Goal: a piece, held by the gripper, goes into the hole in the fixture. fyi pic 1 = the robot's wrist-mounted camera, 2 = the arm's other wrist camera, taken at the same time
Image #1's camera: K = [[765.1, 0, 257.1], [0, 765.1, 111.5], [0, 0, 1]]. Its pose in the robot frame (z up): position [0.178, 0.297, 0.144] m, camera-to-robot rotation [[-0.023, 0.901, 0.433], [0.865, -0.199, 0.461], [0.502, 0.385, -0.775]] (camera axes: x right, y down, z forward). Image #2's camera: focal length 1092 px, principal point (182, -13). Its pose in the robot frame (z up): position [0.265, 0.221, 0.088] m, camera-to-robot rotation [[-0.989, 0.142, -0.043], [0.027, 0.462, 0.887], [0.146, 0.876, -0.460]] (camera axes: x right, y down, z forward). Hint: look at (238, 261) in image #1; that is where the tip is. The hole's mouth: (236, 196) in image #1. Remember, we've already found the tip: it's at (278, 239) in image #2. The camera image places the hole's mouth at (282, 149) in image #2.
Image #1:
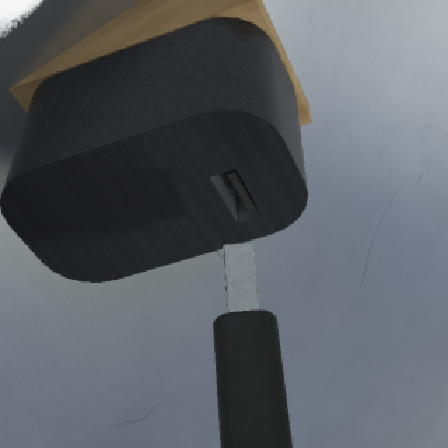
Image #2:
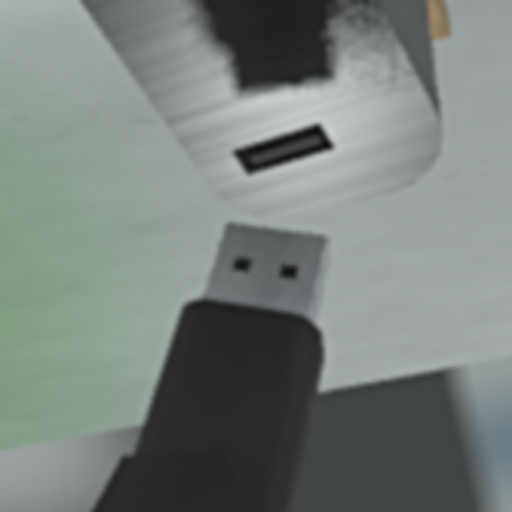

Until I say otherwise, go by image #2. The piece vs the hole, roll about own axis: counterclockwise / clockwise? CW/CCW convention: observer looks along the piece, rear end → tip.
Clockwise
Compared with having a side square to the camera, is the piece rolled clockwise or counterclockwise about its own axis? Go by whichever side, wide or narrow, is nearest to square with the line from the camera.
Counterclockwise
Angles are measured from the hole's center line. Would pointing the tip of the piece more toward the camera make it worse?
Yes
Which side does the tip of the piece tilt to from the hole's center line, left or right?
Right
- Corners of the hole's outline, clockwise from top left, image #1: (209, 176), (235, 168), (262, 215), (237, 222)
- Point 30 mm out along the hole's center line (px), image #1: (239, 344)
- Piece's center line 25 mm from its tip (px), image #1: (252, 421)
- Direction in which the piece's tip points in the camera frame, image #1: [-0.10, -0.75, 0.65]
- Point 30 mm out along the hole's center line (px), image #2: (271, 353)
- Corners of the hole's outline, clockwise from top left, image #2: (230, 150), (320, 121), (336, 148), (247, 176)
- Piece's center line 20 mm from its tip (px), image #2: (235, 397)
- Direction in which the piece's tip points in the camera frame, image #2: [0.28, -0.62, 0.73]
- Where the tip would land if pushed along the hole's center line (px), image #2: (283, 150)
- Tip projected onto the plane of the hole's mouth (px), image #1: (237, 196)
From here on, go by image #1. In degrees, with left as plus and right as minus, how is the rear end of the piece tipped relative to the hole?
-4°
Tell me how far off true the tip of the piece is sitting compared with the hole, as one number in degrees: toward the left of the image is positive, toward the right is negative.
4°
